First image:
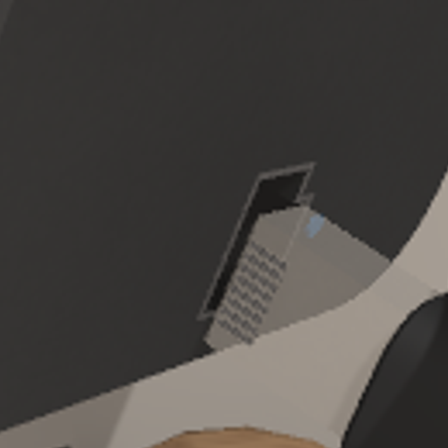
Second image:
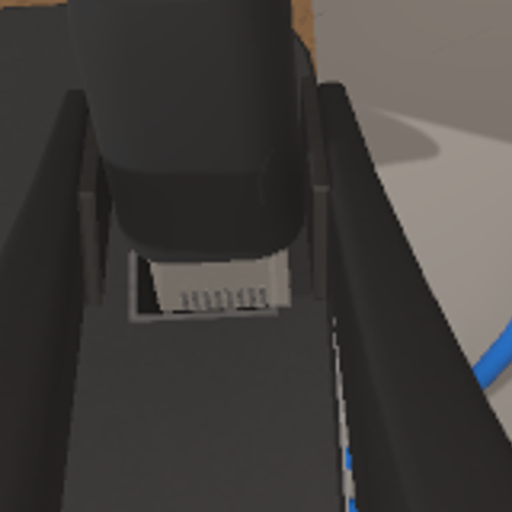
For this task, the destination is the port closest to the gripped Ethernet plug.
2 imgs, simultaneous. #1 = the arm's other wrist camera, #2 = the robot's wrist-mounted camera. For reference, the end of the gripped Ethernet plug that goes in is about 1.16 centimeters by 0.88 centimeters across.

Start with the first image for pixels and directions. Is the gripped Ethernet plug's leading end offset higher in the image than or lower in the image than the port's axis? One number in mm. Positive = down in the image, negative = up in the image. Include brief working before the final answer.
Tip at (252, 271), port at (256, 240)
Gap along the axis ≈ 1.1 mm
Pushed straight in, it lands at (242, 264)
Its miss has a component of 27.7 px down in the image
Scale that way ≈ 12.73 px/mm
Offset = 27.7 / 12.73 = 2.2 mm
=> 2.2
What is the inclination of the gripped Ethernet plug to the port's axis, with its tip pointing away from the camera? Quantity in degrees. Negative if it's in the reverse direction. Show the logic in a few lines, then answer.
If it were straight, the gripped Ethernet plug would be seen about 67° from end-on
It's seen about 67° from end-on
Its rear end leans 67 - 67 = 0°
=> 0
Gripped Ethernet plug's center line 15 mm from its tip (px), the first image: (403, 373)
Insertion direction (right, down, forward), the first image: [-0.80, -0.51, 0.32]
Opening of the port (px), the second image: (202, 276)
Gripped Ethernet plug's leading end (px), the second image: (224, 276)
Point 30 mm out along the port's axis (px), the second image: (170, 98)
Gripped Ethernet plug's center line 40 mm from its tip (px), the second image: (184, 21)
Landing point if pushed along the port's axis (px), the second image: (225, 281)
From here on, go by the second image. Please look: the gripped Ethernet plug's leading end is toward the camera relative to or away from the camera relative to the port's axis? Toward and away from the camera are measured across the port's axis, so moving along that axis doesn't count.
Toward
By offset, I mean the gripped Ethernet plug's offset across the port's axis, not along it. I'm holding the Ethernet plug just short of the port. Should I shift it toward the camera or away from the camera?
I should shift it away from the camera.
